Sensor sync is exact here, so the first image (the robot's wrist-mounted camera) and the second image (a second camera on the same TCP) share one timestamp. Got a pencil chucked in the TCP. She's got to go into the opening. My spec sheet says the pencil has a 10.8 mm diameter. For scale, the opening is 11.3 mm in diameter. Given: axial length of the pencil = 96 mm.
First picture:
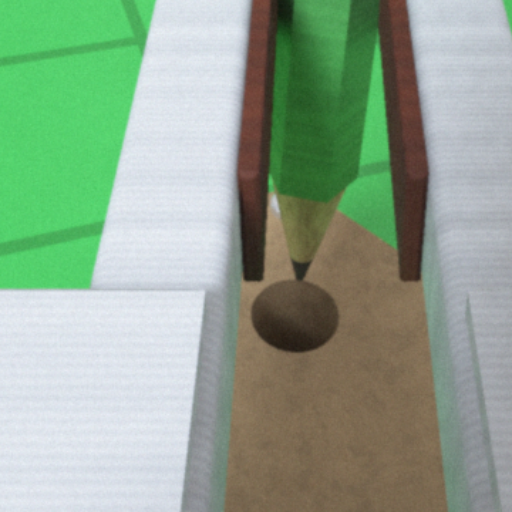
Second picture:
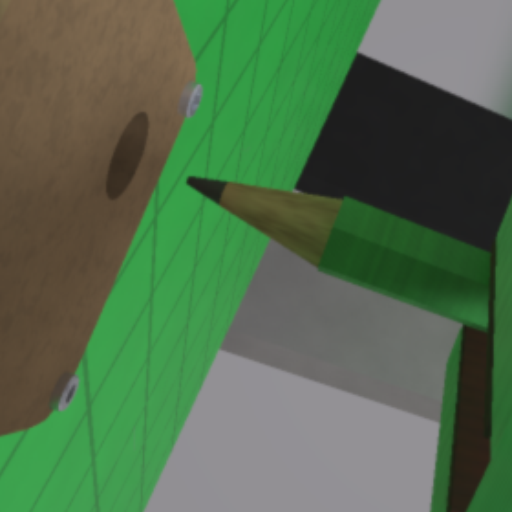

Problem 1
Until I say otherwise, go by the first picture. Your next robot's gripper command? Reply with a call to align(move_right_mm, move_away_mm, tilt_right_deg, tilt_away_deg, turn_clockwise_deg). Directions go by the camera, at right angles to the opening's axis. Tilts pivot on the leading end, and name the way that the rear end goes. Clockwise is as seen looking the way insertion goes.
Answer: align(-0.1, 0.1, 0, 0, 0)
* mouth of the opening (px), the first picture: (295, 314)
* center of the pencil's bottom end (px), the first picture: (299, 277)
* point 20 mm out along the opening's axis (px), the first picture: (306, 202)
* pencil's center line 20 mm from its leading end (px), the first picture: (311, 157)
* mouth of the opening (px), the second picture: (128, 156)
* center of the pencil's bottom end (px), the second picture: (187, 179)
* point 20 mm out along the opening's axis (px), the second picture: (290, 217)
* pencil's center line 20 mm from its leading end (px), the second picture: (344, 239)
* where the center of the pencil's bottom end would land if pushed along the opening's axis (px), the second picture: (127, 157)
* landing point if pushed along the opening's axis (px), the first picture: (295, 315)
